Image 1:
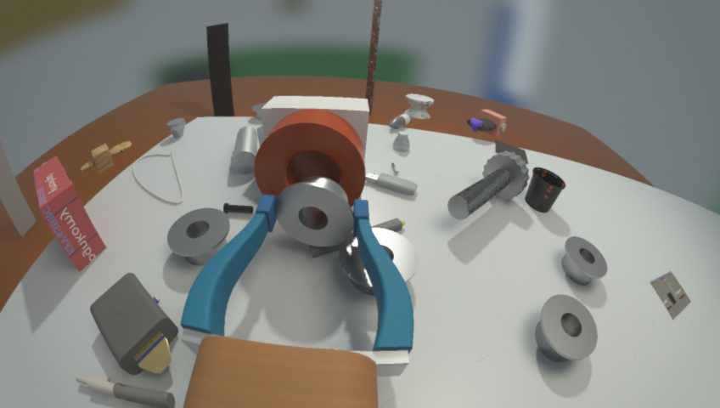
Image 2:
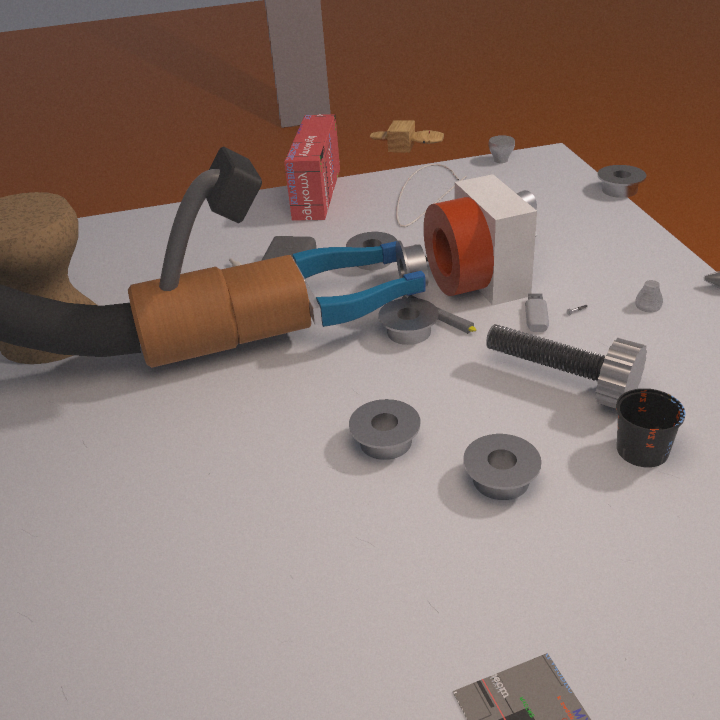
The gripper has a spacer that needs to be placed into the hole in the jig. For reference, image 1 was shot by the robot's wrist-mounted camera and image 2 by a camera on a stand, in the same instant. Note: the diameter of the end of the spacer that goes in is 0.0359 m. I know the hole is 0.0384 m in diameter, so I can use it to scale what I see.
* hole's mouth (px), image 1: (312, 177)
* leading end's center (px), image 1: (320, 199)
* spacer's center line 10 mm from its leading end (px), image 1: (316, 209)
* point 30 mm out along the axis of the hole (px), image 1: (306, 203)
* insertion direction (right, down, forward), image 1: [-0.01, -0.60, 0.80]
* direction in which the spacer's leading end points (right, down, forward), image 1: [0.13, -0.62, 0.77]
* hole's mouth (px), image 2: (442, 252)
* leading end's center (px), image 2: (423, 265)
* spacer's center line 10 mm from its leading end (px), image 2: (411, 267)
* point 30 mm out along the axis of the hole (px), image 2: (409, 259)
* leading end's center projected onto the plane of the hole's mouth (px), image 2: (445, 260)
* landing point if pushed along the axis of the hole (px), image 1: (323, 182)
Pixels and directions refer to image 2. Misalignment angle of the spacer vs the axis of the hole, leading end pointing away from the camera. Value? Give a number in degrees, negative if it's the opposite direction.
-8
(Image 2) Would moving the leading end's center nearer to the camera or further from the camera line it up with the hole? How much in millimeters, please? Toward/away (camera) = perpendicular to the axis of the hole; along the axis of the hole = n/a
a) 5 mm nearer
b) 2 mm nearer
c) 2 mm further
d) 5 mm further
d
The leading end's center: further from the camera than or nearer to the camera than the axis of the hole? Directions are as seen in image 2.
nearer
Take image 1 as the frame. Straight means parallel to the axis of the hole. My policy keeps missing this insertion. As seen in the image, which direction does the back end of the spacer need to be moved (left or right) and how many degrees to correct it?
Right, 7 degrees
